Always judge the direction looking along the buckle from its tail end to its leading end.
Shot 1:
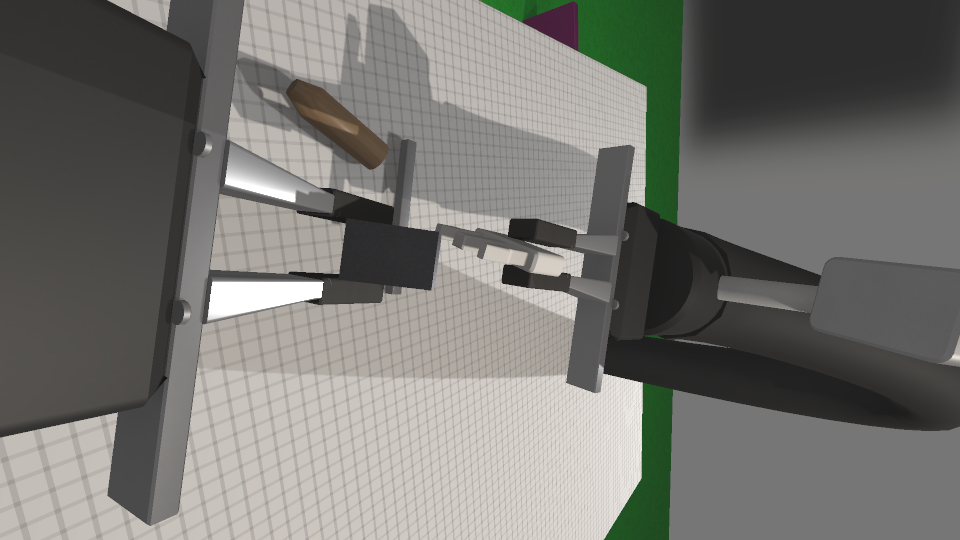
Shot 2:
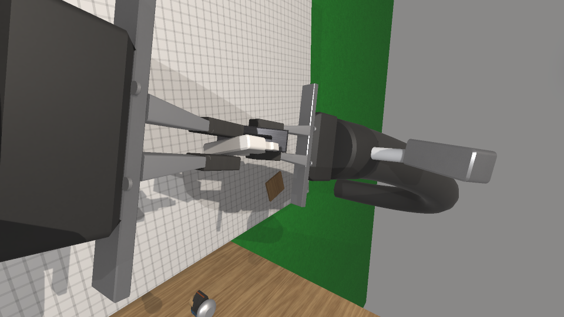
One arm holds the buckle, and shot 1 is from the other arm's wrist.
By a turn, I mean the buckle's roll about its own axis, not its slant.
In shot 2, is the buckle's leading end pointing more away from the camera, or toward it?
away
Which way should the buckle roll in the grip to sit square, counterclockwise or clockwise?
clockwise
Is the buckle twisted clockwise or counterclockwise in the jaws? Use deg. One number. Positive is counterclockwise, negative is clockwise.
13
